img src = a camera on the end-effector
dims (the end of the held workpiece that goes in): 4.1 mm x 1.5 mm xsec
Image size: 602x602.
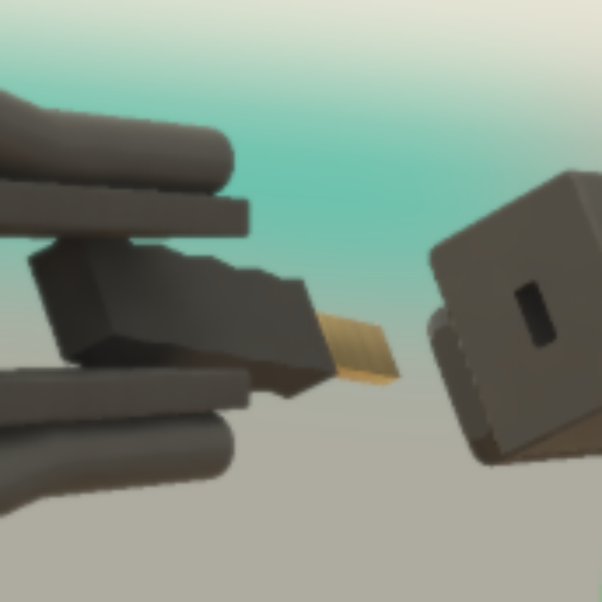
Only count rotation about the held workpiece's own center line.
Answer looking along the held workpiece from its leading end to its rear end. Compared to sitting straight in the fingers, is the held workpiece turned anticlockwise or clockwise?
Clockwise
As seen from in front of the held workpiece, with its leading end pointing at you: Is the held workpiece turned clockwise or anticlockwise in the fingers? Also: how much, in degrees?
Clockwise, 25 degrees
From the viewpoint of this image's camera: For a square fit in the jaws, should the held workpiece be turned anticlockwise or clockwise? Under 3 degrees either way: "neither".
Clockwise
